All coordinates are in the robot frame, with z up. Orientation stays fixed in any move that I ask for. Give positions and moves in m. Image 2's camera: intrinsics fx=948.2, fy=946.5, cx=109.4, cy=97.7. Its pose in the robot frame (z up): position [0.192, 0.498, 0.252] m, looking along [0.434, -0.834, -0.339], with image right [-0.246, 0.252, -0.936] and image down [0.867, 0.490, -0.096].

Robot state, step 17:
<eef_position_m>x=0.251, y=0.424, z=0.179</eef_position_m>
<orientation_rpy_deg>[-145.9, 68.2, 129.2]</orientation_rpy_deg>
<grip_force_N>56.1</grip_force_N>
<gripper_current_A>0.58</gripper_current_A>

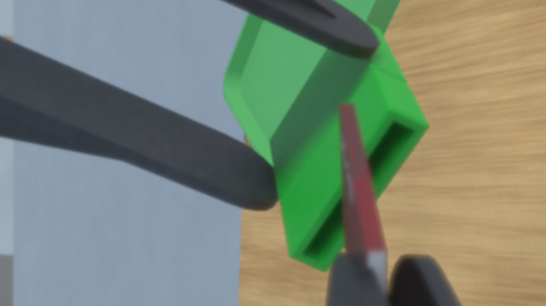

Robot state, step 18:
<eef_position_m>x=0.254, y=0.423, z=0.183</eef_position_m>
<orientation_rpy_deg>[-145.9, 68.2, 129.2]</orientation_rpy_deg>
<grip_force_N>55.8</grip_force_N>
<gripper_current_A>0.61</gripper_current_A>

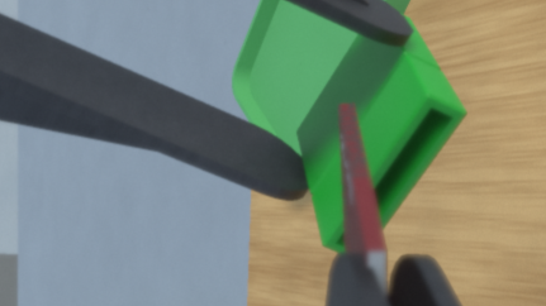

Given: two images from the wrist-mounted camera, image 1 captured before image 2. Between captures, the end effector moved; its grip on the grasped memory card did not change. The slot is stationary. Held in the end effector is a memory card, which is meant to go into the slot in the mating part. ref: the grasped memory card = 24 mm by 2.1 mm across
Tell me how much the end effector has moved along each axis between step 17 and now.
x=0.003, y=-0.001, z=0.004
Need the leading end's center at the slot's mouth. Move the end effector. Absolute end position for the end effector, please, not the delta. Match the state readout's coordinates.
x=0.255, y=0.422, z=0.175
